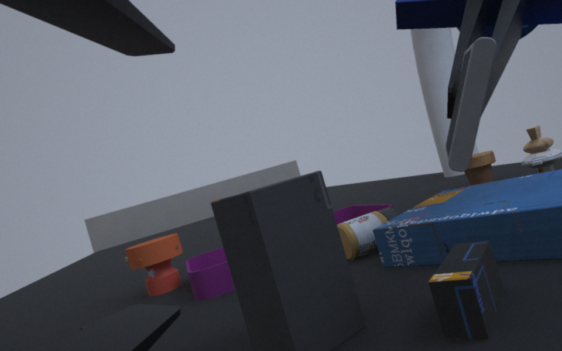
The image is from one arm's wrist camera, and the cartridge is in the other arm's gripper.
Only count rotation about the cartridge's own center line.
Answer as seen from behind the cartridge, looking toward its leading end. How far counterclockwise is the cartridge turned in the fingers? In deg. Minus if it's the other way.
4
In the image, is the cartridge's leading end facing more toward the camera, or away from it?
Toward
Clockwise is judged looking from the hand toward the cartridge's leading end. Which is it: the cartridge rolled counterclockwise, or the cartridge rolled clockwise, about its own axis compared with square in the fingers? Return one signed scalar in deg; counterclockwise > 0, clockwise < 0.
4
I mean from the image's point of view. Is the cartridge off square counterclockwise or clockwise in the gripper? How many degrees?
Clockwise, 4°
